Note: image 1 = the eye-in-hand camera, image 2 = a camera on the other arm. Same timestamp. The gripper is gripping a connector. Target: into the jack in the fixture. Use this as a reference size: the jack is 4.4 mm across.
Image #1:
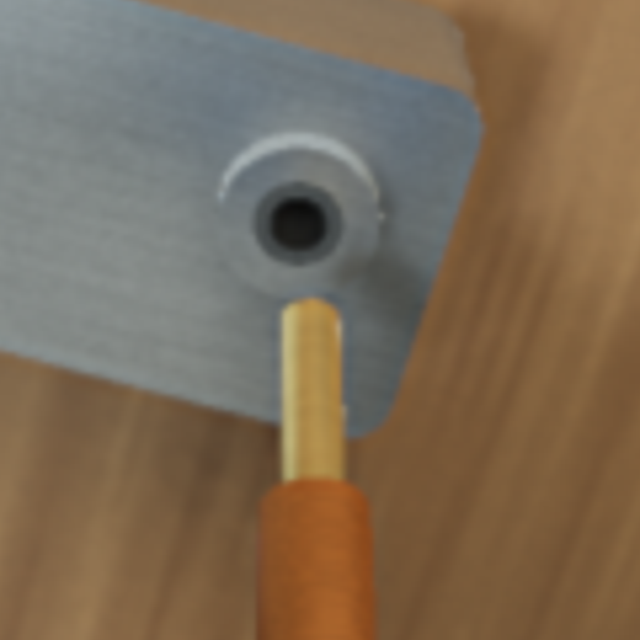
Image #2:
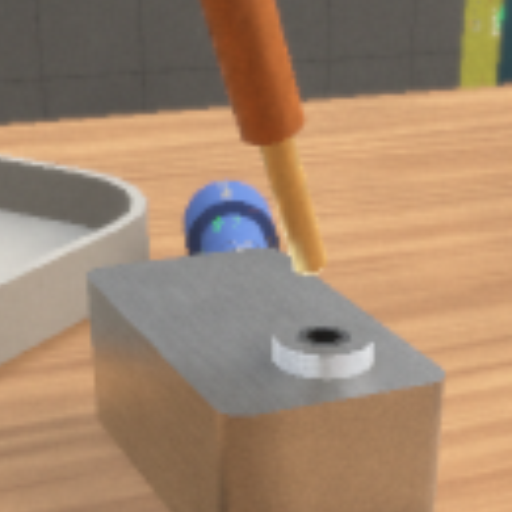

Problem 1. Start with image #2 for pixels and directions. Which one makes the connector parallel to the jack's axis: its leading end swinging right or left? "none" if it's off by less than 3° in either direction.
Left

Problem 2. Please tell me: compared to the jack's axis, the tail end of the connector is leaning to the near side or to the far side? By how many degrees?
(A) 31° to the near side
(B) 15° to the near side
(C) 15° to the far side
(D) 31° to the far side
B

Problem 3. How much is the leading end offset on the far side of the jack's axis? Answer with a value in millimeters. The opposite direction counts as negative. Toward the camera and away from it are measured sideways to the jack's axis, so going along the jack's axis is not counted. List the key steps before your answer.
Image #2: leading end at x=311, y=268, jack at x=323, y=336
Image #1: leading end at x=310, y=314, jack at x=298, y=224
Let g be the gap along the axis, d the offset away from image #2's camera, and s the offset to the right in image #2
s ≈ -1.6 mm
In image #2 it looks 7.7 mm out along the axis: 0.93 g + 0.37 d = 7.7
In image #1 it looks 1.0 mm across the axis (right is positive): -0.76 d + 0.65 s = 1.0
Solving: g = 9.3 mm, d = -2.7 mm
Answer: -2.7

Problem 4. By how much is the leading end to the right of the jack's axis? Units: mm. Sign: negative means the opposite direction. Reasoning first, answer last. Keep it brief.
Leading end at x=311, y=268, jack at x=323, y=336
Gap along the axis ≈ 9.4 mm
Pushed straight in, it lands at x=310, y=344
Its miss has a component of 13.0 px left
Scale that way ≈ 8.26 px/mm
Offset = 13.0 / 8.26 = 1.6 mm
Answer: -1.6
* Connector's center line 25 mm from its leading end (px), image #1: x=315, y=600
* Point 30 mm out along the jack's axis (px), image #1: x=293, y=409
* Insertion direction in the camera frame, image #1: [0.00, -0.24, 0.97]
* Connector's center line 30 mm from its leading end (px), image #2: x=242, y=19
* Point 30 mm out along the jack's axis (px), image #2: x=330, y=78
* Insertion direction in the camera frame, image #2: [-0.04, 0.84, 0.54]
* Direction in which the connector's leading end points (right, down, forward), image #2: [0.21, 0.66, 0.72]
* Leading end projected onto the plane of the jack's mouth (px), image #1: x=311, y=261
